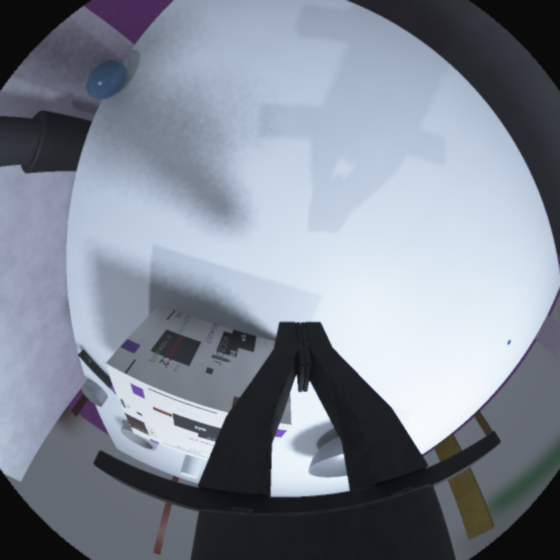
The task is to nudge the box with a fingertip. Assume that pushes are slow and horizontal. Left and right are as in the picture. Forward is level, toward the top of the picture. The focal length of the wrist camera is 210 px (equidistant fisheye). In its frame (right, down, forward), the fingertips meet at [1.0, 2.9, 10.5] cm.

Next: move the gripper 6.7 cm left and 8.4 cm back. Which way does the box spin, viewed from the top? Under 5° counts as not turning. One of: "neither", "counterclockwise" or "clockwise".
neither

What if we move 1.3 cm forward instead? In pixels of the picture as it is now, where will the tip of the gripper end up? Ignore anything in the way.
[300, 315]

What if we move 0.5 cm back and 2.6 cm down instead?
[295, 317]

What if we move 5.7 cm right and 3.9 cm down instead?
[373, 300]

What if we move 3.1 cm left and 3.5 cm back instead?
[246, 379]
